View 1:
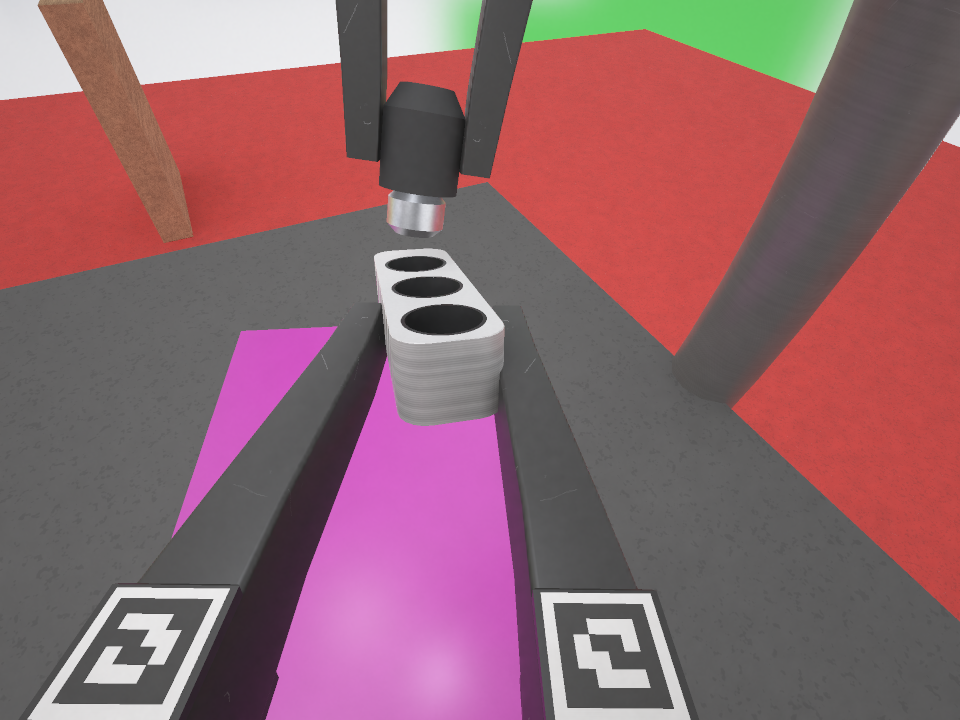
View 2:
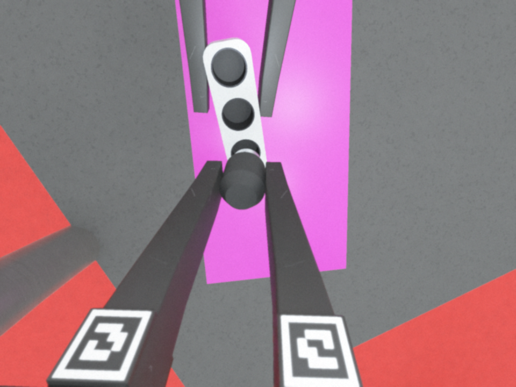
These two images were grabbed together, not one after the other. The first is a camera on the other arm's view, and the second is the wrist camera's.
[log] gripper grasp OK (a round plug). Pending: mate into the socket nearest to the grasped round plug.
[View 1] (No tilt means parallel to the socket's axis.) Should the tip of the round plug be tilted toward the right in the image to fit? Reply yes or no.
yes
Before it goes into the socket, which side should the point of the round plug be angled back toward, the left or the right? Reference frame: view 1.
It should be angled back toward the right.
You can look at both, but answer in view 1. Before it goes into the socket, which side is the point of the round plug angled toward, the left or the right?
It's angled toward the left.
